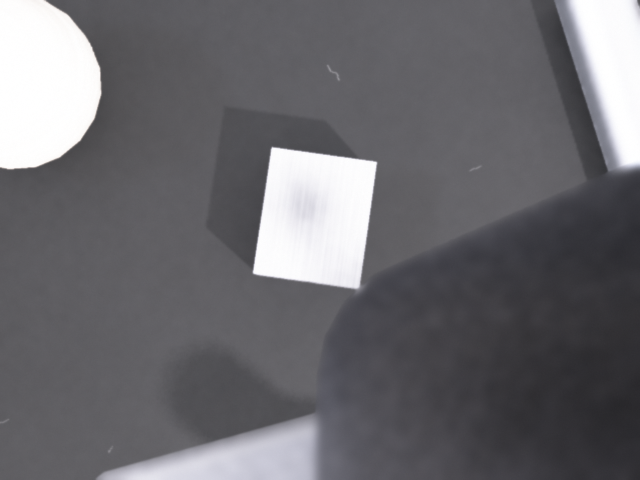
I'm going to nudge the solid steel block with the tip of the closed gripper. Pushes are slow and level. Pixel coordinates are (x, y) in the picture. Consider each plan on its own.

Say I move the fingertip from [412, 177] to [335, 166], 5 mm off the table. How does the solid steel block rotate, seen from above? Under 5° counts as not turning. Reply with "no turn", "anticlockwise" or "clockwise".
anticlockwise

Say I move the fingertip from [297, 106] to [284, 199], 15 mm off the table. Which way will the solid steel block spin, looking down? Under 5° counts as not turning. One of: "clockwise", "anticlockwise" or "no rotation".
anticlockwise

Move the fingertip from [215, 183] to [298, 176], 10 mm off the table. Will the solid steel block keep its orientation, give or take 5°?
No.

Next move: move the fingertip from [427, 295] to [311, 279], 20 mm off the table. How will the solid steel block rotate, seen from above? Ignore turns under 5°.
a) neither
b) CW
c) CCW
b

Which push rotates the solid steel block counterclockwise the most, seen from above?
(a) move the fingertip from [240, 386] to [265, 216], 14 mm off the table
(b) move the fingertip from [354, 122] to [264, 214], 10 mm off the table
(b)

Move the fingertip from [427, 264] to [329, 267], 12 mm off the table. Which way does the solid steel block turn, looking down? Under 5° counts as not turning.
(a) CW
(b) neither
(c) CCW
a
